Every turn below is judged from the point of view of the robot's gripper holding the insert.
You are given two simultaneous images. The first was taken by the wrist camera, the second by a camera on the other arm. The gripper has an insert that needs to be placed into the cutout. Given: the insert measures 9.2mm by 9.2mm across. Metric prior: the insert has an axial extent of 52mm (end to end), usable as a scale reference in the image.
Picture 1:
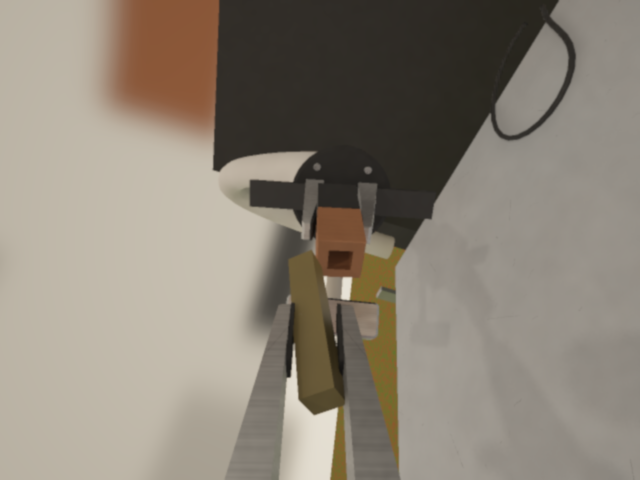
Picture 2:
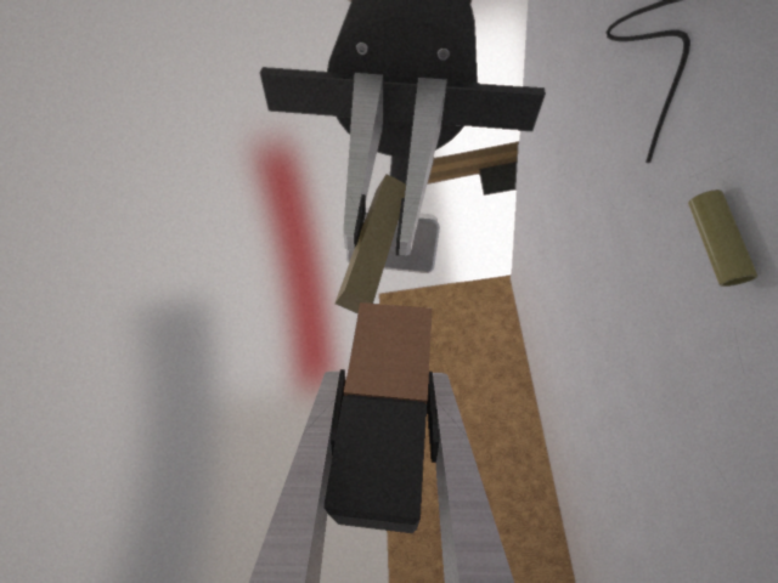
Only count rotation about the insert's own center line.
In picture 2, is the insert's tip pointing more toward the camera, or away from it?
Toward

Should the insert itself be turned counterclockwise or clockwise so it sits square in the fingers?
Clockwise
